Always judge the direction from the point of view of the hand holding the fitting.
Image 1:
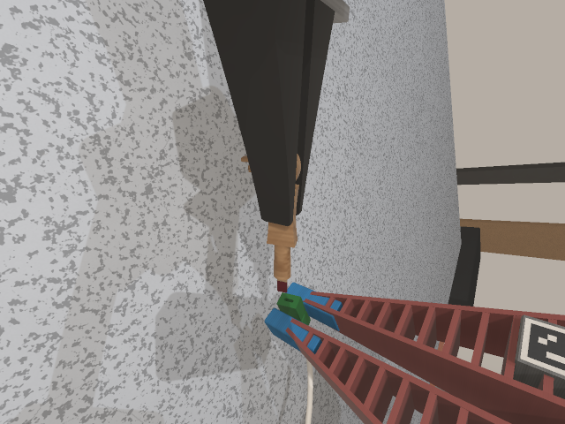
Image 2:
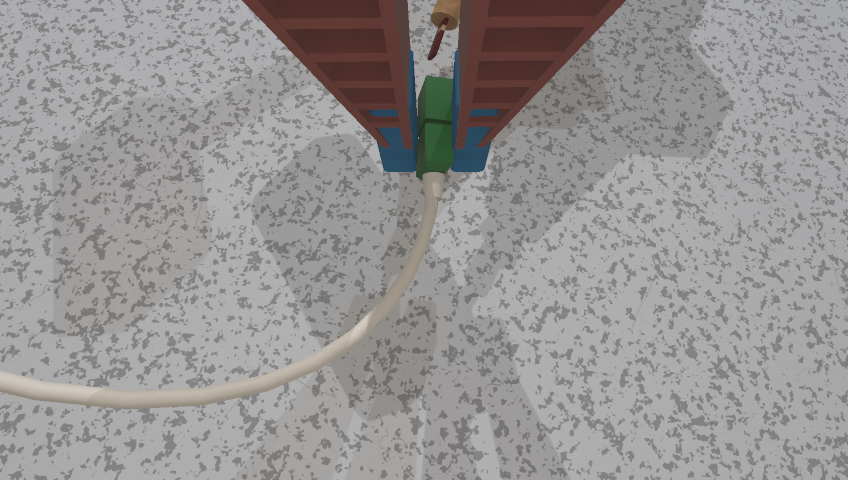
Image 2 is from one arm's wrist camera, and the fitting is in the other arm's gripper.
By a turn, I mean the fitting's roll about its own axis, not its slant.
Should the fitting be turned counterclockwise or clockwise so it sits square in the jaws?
clockwise
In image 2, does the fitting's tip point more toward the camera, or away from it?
toward
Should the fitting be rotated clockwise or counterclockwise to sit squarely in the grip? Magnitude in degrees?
9° clockwise
